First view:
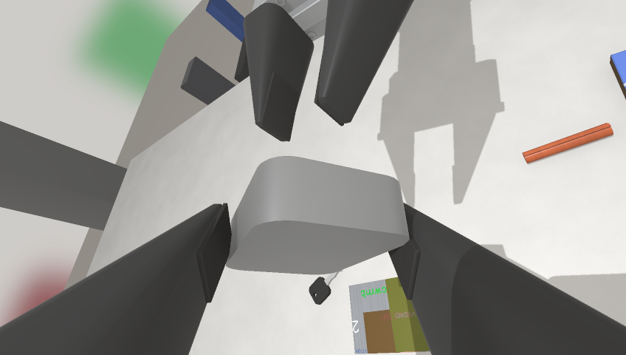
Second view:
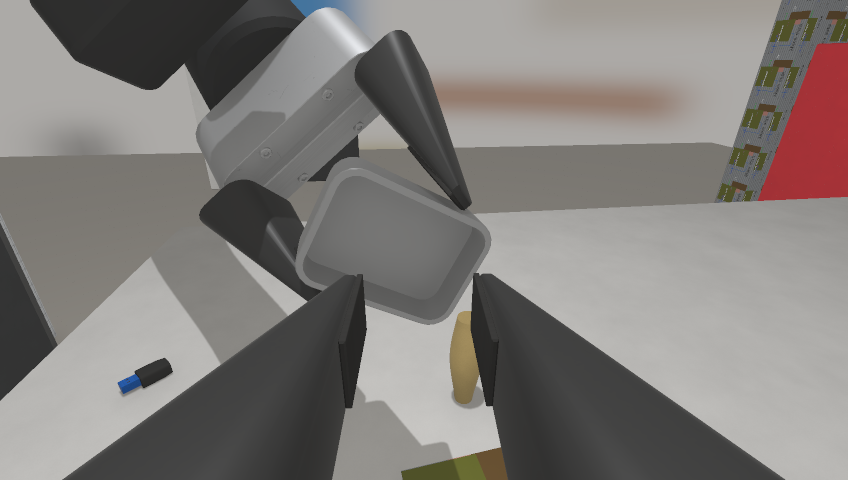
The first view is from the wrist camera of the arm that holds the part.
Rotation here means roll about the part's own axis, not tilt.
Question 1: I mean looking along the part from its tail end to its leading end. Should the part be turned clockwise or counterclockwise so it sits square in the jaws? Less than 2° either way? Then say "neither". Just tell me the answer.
counterclockwise

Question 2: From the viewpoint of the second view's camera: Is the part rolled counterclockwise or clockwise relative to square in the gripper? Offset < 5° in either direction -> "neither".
counterclockwise

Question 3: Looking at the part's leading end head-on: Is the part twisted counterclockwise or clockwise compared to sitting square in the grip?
counterclockwise
